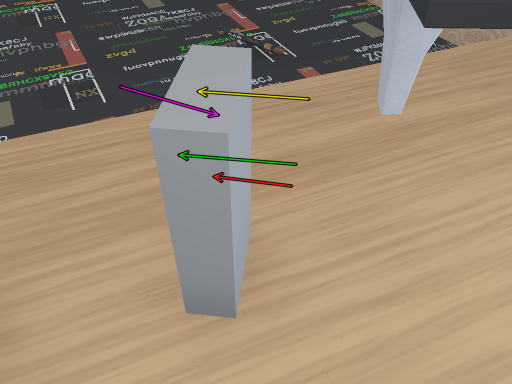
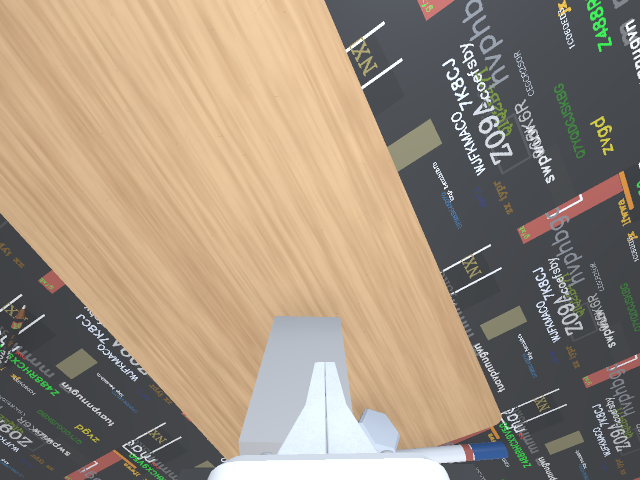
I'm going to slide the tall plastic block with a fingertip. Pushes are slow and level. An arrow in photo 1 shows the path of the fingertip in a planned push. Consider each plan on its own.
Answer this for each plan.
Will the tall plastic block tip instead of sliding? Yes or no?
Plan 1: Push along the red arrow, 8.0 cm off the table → Yes
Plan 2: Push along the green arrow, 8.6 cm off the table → Yes
